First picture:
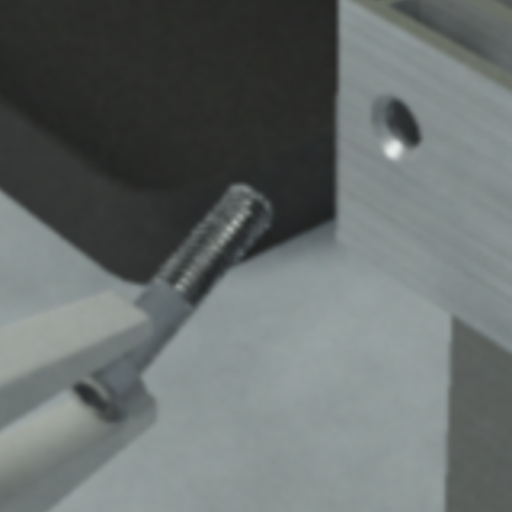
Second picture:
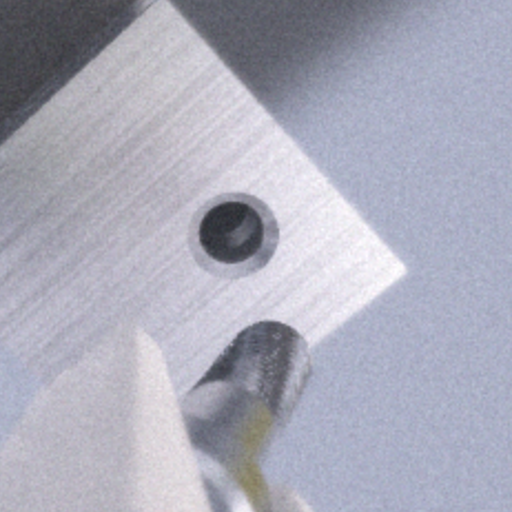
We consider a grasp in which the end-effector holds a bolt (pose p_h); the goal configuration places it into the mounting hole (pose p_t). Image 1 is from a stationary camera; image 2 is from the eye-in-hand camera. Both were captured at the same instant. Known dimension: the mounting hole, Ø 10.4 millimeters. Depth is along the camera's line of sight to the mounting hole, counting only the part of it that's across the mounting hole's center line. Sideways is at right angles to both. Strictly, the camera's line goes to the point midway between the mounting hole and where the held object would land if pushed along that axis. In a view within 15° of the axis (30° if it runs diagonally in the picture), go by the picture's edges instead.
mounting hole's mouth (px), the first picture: (396, 128)
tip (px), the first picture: (252, 203)
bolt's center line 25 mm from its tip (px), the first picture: (172, 297)
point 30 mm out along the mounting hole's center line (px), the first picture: (280, 186)
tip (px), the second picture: (271, 358)
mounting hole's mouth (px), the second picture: (233, 236)
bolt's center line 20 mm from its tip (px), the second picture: (236, 411)
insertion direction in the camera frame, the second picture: [0.04, -0.26, 0.96]
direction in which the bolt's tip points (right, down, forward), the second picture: [0.38, -0.15, 0.91]
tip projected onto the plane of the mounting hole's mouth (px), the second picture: (227, 260)
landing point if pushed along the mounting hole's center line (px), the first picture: (408, 124)
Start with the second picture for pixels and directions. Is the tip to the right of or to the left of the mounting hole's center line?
left
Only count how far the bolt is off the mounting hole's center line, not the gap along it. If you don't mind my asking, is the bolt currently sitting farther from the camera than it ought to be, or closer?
farther
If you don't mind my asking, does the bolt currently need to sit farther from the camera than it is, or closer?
closer
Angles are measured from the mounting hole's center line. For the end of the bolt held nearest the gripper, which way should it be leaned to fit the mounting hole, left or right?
right
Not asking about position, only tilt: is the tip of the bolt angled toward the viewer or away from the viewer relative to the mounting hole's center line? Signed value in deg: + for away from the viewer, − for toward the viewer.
14
